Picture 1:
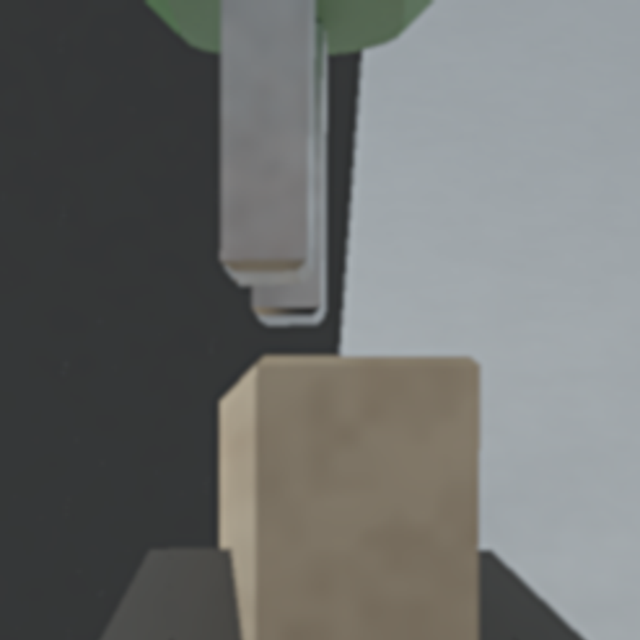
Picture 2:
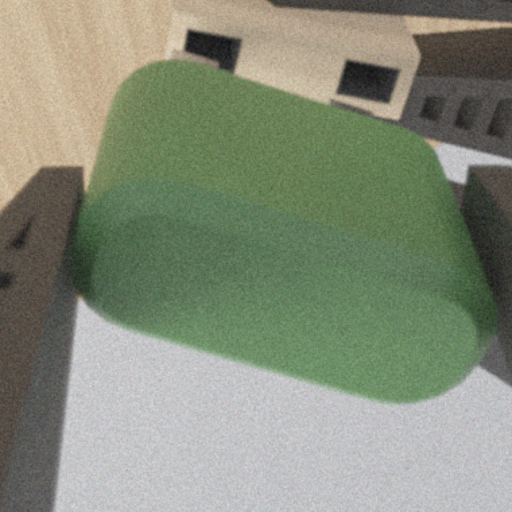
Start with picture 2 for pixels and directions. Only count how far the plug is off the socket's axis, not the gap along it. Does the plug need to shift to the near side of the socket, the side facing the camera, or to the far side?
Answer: near
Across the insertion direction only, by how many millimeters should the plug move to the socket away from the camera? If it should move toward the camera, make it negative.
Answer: -1.4 mm
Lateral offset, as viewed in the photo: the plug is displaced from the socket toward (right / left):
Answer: Left
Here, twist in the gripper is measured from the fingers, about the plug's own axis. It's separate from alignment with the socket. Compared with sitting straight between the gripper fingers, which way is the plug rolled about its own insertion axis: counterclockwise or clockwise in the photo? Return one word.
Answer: clockwise
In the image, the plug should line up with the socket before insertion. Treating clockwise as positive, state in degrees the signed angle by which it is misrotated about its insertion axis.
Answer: +7°
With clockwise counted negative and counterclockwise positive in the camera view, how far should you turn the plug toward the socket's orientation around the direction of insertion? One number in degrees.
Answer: +7°
